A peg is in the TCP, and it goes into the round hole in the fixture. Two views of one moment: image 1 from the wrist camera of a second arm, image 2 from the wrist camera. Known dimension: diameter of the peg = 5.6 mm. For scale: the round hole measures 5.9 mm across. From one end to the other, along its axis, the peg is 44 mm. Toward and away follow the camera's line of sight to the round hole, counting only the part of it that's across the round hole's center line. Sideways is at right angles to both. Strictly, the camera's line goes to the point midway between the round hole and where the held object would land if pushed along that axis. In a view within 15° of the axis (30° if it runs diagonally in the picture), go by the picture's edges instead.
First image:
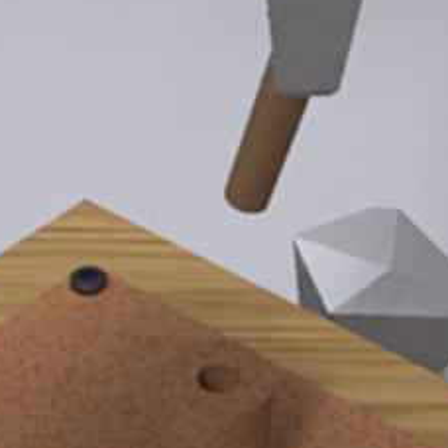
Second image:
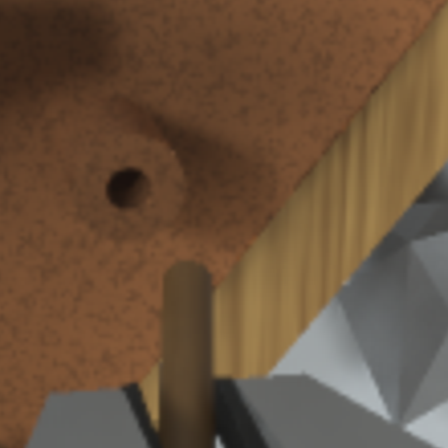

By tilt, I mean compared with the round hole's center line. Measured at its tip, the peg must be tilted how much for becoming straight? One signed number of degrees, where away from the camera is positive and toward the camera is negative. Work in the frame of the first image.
-10°
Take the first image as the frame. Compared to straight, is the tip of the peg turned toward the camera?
No
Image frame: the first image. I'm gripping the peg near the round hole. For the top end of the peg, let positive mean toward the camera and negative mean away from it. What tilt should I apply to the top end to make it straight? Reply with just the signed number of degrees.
-10
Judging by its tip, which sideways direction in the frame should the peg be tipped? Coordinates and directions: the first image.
Right
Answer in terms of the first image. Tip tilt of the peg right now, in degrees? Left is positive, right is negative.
+13°
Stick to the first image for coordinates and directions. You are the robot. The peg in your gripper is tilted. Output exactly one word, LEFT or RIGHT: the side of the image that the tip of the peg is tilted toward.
LEFT
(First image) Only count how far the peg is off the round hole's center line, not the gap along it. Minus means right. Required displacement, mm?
2.8 mm
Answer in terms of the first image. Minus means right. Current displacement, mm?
-2.8 mm
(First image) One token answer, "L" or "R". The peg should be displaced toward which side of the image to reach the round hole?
L
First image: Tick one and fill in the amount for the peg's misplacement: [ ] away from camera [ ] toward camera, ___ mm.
Away from camera, 2.9 mm
